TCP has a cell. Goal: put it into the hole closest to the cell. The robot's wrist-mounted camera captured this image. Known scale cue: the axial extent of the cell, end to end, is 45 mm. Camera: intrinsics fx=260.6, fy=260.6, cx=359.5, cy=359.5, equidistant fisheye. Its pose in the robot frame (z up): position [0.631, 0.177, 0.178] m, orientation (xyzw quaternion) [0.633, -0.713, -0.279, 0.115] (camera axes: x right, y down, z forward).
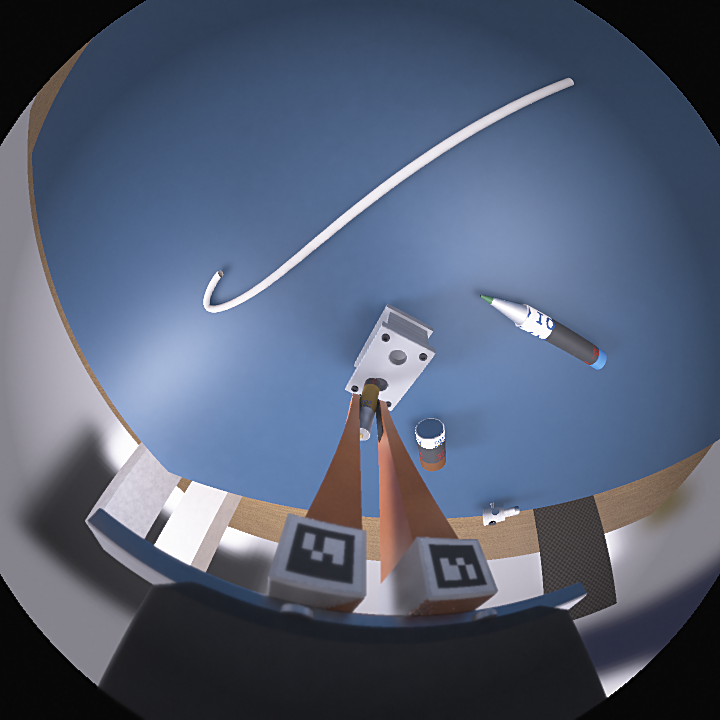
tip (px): (372, 383)
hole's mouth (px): (379, 385)
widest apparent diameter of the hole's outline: 17 px
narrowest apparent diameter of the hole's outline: 13 px
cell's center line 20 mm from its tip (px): (367, 404)
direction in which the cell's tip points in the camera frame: [0.19, -0.54, 0.82]
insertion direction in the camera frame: [0.19, -0.54, 0.82]
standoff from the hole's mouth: 1.1 mm
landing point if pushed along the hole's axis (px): (373, 382)
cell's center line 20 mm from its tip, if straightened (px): (367, 404)

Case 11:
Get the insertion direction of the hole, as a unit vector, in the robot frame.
[0.00, 0.00, -1.00]

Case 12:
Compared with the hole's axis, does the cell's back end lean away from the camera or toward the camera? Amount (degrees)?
0°

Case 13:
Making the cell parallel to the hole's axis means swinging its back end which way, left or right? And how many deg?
0°

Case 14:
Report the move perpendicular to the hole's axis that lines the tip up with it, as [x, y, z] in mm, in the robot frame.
[-2.0, -4.1, 0.0]

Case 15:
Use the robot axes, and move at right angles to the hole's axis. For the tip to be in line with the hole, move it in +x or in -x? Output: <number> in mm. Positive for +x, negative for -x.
-2.0

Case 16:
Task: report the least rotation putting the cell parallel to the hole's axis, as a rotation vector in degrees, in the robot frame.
[0, 0, 0]

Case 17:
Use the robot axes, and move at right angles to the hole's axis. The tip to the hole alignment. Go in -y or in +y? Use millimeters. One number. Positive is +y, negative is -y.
-4.1
